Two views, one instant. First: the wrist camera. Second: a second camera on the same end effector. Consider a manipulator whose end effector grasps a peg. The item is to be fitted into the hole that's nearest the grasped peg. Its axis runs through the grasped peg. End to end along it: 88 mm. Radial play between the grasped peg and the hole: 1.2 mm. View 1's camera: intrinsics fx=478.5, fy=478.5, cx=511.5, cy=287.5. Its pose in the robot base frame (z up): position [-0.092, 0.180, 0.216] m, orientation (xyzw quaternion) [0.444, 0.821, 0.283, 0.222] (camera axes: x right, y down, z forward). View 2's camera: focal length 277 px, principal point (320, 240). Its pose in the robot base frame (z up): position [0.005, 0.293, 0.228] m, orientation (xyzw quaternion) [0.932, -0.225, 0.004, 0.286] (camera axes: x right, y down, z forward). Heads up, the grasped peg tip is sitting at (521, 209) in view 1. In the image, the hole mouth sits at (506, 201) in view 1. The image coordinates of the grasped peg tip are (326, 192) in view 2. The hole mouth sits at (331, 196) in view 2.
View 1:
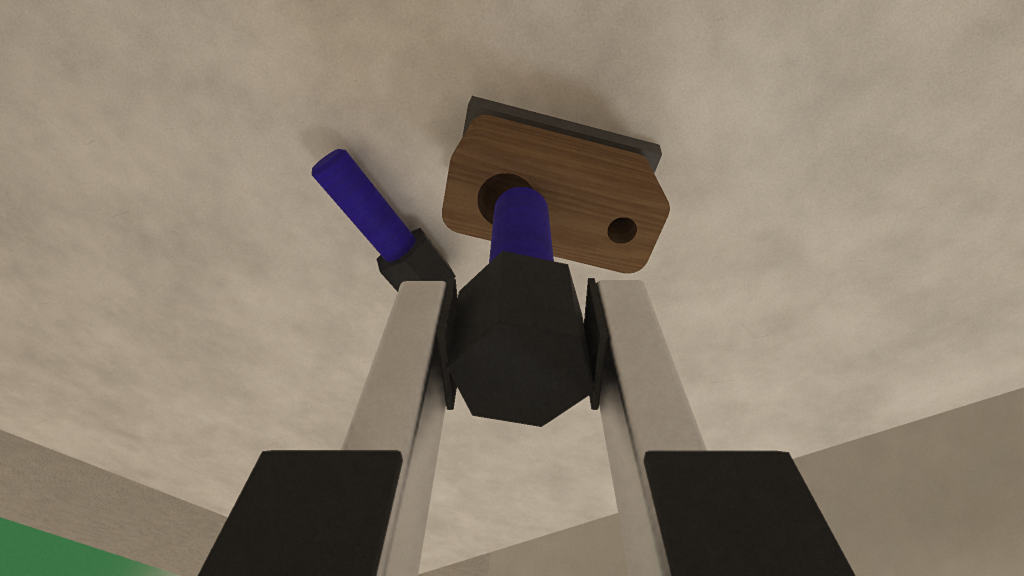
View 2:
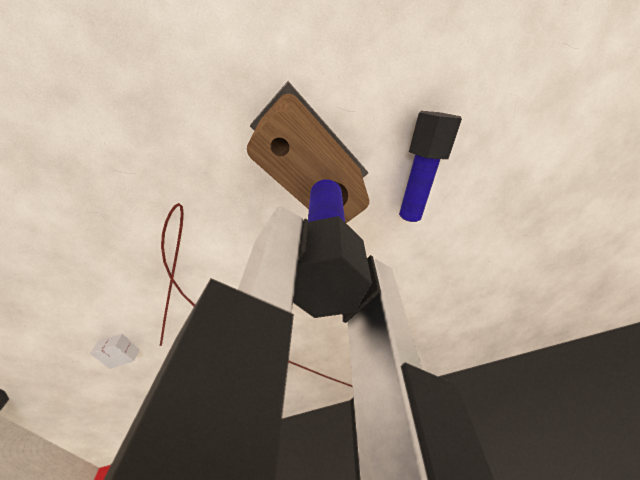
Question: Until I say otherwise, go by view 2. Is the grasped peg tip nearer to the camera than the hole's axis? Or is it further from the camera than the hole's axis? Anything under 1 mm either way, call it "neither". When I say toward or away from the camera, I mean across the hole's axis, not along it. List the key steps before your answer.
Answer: View 2: tip at (326, 192), hole at (331, 196)
View 1: tip at (521, 209), hole at (506, 201)
Let g be the gap along the axis, d the offset away from view 2's camera, and s the offset to the right in view 2
s ≈ -3.3 mm
In view 2 it looks -2.8 mm out along the axis: 0.5 g + 0.87 d + 0.02 s = -2.8
In view 1 it looks 1.6 mm out along the axis: 0.39 g - 0.57 d + 0.72 s = 1.6
Solving: g = 3.0 mm, d = -4.9 mm
Answer: nearer
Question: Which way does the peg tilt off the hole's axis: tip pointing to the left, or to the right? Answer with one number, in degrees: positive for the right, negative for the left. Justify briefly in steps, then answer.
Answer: Tip at (326, 192)
50 mm back along its center line: (326, 236)
If it were straight, that would be at (329, 241)
The difference has a component of 2.5 px to the left
At about 1.98 px/mm, that's 2.5 / 1.98 = 1.3 mm
Its rear end leans asin(1.3 / 50) = 1° that way, so its tip points to the right
Answer: 1
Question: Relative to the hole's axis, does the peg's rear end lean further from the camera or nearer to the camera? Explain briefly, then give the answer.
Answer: If it were straight, the peg would be seen about 29° from end-on
It's seen about 25° from end-on
Its rear end leans 29 - 25 = 4° nearer to the camera, so its tip points further from the camera
Answer: nearer
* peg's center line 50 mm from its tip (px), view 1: (521, 284)
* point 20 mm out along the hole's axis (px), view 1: (501, 224)
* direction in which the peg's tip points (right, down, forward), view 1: [0.01, -0.57, 0.82]
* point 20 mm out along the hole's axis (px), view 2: (333, 213)
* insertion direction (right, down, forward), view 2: [-0.02, -0.63, 0.78]
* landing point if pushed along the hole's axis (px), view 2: (325, 190)
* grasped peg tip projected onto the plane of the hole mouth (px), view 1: (521, 206)
